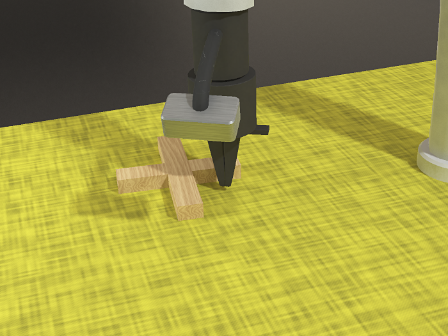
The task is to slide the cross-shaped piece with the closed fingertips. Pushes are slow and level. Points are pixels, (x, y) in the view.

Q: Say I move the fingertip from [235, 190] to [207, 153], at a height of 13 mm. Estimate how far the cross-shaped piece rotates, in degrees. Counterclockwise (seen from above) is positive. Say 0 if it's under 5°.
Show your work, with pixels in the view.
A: In the view, it goes mostly up.
The center of mass is at [178, 173].
The push's line passes right of the center of mass.
Pushing up, right of the center of mass, turns it counterclockwise.
Answer: 32
